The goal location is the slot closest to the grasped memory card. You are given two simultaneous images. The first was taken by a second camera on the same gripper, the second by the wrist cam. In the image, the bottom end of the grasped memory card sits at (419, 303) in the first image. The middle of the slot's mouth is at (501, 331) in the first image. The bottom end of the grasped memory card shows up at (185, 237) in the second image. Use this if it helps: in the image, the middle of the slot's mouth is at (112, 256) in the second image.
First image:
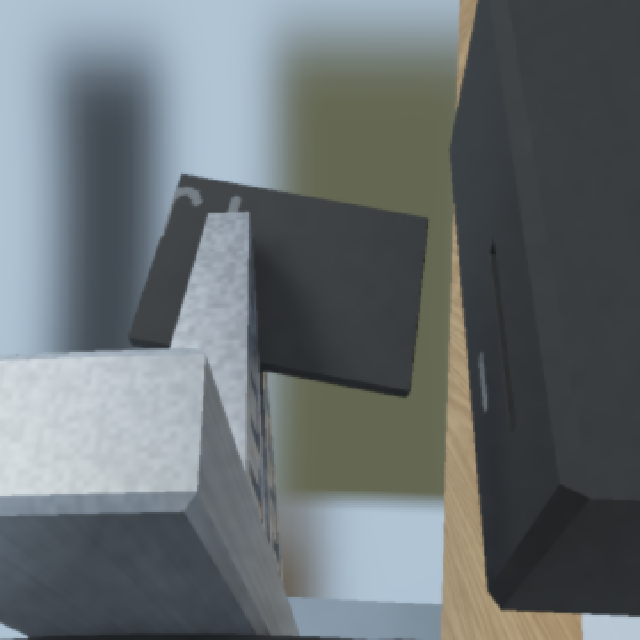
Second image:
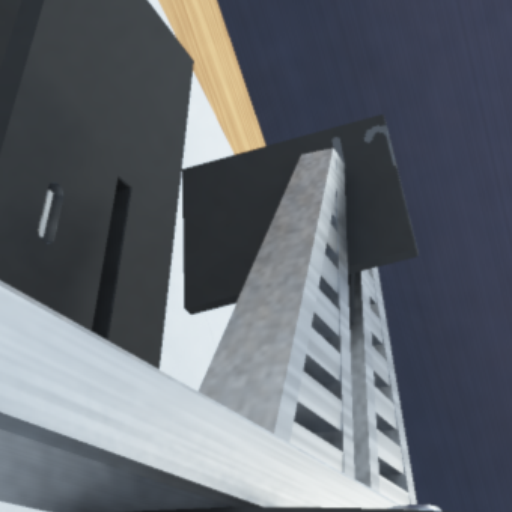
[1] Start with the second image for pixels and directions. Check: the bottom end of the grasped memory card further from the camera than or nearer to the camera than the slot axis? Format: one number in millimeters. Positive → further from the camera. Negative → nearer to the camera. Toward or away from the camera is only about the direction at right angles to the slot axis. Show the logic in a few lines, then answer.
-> The second image: leading end at (185, 237), slot at (112, 256)
The first image: leading end at (419, 303), slot at (501, 331)
Let g be the gap along the axis, d the offset away from the second image's camera, and s the offset downward in the second image
s ≈ -0.5 mm
In the second image it looks 10.0 mm out along the axis: 0.83 g + 0.55 d = 10.0
In the first image it looks -3.1 mm across the axis (down is positive): -0.9 d + 0.44 s = -3.1
Solving: g = 9.9 mm, d = 3.2 mm
Answer: 3.2
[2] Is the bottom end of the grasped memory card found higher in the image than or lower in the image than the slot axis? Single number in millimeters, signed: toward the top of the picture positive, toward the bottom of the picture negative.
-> 0.5
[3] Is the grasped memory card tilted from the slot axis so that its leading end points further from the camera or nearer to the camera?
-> nearer
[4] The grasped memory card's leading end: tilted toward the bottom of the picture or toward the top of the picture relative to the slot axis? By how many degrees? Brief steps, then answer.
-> Leading end at (185, 237)
30 mm back along its center line: (386, 184)
If it were straight, that would be at (385, 196)
The difference has a component of 11.9 px toward the top of the picture
At about 7.25 px/mm, that's 11.9 / 7.25 = 1.6 mm
Its tail end leans asin(1.6 / 30) = 3° that way, so its leading end points toward the bottom of the picture
Answer: 3 deg down
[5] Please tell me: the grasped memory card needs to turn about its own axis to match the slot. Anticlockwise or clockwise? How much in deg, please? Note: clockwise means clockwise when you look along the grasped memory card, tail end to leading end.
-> 2 deg anticlockwise
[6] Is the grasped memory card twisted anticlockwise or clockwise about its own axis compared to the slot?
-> clockwise
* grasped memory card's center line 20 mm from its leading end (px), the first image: (253, 272)
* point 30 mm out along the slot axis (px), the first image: (250, 324)
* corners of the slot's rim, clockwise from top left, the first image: (493, 238), (515, 424), (509, 436), (489, 254)
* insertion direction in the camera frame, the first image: [1.00, 0.02, -0.06]
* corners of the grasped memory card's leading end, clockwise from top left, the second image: (181, 169), (187, 176), (189, 315), (183, 309)
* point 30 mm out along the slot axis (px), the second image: (310, 215)
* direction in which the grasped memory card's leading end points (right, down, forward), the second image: [-0.96, 0.26, 0.06]
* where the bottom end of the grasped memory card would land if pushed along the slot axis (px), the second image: (125, 250)
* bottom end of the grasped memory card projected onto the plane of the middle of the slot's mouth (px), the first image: (503, 305)
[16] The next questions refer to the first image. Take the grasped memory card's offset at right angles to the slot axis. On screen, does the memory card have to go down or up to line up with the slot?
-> Down
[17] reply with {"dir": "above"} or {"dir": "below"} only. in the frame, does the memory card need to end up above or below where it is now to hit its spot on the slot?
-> {"dir": "below"}
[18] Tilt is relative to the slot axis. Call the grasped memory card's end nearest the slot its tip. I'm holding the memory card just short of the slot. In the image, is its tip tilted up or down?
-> Down
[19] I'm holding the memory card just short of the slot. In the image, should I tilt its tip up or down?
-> Up
